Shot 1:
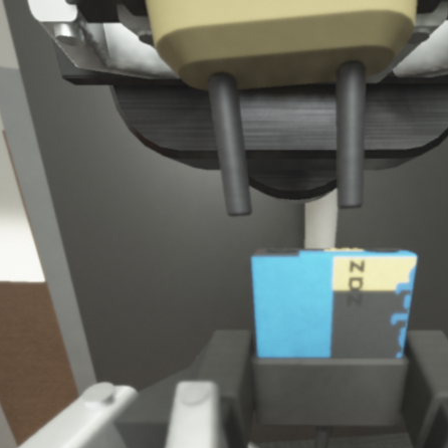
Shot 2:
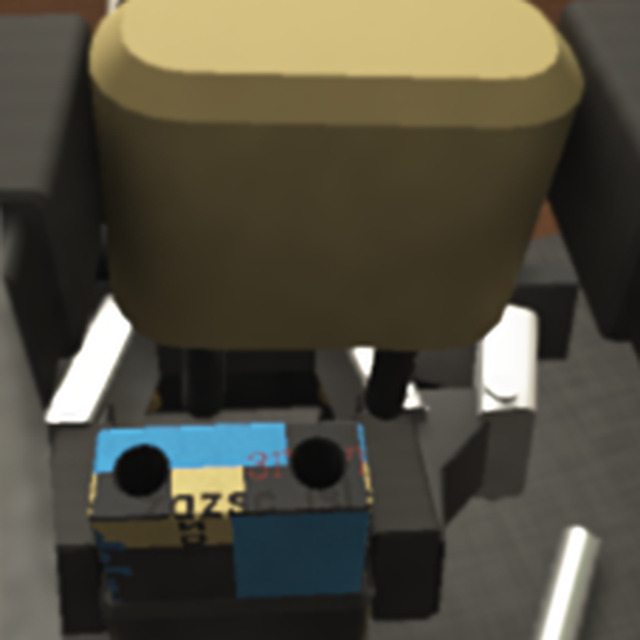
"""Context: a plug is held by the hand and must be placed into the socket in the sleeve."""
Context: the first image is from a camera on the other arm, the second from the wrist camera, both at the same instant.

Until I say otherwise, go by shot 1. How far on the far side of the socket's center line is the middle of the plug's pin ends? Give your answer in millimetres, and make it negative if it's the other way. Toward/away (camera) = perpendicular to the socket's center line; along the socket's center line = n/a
-3.3
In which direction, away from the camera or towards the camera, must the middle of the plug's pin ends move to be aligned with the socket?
away
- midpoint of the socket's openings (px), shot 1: [331, 251]
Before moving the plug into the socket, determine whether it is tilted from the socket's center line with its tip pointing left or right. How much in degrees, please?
3.6 degrees right
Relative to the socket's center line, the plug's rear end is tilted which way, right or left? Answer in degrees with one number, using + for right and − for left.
-3.6
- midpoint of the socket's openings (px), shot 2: [230, 467]
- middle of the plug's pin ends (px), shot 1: [294, 212]
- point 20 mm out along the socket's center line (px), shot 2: [221, 356]
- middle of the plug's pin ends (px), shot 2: [293, 404]
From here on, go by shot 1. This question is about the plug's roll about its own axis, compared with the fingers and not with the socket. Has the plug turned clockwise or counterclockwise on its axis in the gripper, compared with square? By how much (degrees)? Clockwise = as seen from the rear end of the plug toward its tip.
0.0 degrees
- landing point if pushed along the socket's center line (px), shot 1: [294, 253]
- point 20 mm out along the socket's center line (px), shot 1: [337, 121]
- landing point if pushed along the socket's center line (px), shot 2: [293, 438]
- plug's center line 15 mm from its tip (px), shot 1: [287, 103]
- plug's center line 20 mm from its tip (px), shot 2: [308, 280]
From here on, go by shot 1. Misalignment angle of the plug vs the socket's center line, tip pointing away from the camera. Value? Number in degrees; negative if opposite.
0.2
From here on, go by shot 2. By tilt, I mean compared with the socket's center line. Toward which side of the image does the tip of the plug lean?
Left
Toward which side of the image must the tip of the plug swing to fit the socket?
Right
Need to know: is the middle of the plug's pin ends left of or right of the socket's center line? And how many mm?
7.0 mm right
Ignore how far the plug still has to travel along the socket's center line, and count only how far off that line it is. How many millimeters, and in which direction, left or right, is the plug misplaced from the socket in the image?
7.0 mm, right
